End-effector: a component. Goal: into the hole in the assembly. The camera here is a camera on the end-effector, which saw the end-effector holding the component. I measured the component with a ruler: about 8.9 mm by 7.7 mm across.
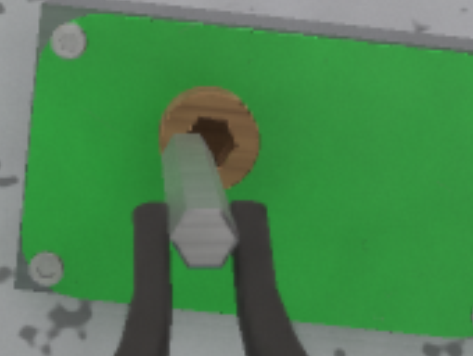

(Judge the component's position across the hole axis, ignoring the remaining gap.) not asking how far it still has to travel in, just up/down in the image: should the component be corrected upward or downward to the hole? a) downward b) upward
b
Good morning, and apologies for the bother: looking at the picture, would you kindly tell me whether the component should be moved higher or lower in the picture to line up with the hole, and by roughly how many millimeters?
Higher, by 1 mm
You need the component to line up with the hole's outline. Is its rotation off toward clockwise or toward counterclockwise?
It's off toward counterclockwise.
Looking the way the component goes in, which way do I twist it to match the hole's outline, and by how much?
Clockwise, 7°
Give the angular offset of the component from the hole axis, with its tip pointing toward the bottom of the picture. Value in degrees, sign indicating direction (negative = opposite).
0
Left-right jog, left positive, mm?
-4 mm
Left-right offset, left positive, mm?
4 mm
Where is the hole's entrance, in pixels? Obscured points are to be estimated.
x=209, y=143
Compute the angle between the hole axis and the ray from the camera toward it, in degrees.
9°
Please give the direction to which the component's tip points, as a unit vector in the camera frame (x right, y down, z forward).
[0.00, -0.19, 0.98]
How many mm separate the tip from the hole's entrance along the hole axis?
Hard to tell from nearly end-on: about 0 to 20 mm. A look from the side would settle it.
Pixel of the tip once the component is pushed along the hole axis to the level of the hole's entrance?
x=185, y=149
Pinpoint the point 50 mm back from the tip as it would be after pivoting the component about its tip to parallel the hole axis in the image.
x=198, y=211
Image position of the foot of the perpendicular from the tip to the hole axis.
x=211, y=147
